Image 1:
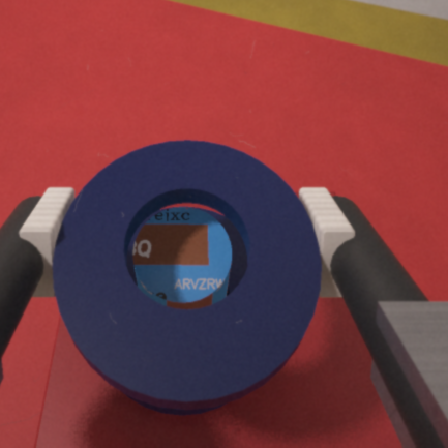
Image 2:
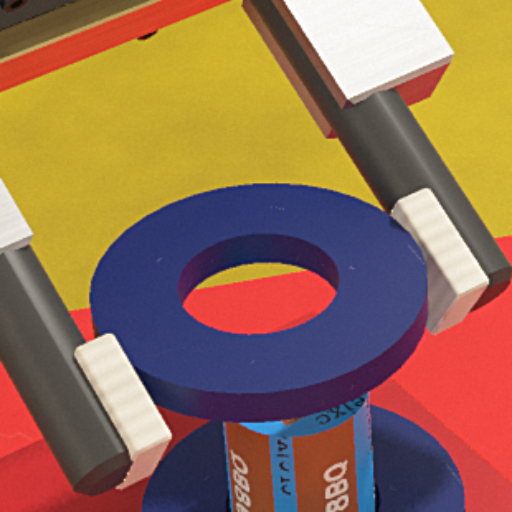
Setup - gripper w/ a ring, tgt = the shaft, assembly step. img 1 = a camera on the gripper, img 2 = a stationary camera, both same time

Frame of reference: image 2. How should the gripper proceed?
Shift the ring 4.8 mm right and 5.7 mm toward the camera. Then slide it straight on.
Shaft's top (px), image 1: (182,250)
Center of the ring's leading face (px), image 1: (187,256)
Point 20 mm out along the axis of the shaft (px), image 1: (181,209)
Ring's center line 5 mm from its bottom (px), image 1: (187,246)
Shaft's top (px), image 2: (294,387)
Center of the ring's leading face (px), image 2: (260,312)
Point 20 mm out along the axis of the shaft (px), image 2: (288,295)
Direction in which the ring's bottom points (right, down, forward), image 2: [0.05, 0.85, 0.53]
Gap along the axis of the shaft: 12.3 mm
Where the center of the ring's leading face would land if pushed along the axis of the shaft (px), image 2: (265,368)
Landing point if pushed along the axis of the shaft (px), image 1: (187,279)
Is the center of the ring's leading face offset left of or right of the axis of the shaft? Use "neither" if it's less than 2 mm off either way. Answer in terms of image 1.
neither
